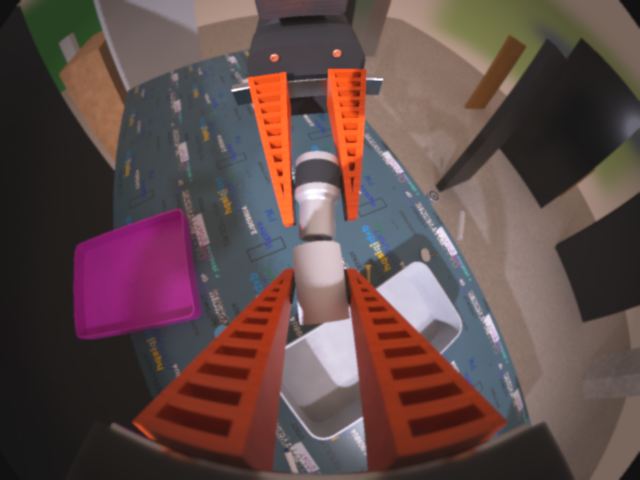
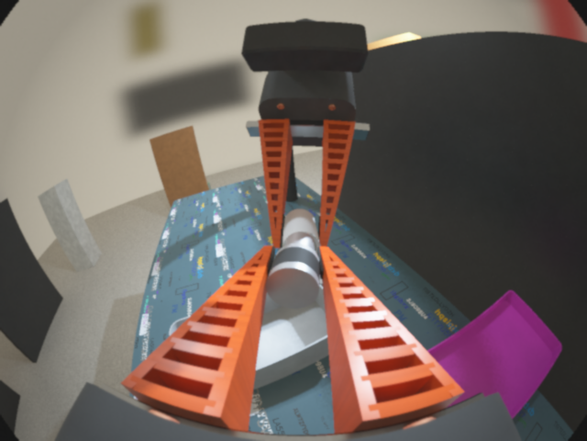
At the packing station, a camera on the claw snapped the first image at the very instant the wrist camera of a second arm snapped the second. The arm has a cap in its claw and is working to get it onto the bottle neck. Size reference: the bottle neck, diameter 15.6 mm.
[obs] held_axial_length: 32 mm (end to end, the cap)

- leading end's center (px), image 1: [315, 247]
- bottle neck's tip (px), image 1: [317, 238]
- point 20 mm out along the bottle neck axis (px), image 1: [317, 286]
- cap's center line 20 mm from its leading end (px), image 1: [321, 293]
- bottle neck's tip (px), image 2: [300, 244]
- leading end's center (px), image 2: [301, 248]
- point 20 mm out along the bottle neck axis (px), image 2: [302, 229]
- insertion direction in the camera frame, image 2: [-0.11, 0.36, -0.93]
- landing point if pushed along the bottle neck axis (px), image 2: [301, 251]
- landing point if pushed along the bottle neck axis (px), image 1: [316, 240]
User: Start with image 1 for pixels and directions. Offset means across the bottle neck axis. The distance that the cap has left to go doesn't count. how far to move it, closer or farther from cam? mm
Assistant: closer, 3.9 mm
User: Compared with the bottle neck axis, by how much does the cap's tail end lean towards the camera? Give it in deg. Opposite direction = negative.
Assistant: 3.4
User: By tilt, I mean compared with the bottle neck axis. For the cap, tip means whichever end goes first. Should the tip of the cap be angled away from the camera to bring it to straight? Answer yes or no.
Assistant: no
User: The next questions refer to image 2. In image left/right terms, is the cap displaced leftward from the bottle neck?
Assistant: No
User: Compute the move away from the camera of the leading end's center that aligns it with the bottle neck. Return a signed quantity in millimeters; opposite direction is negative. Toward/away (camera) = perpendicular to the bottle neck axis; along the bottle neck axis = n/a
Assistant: -3.8
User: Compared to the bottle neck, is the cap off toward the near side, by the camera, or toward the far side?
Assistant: Toward the far side, 3.8 mm.
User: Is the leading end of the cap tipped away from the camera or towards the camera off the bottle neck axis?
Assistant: away
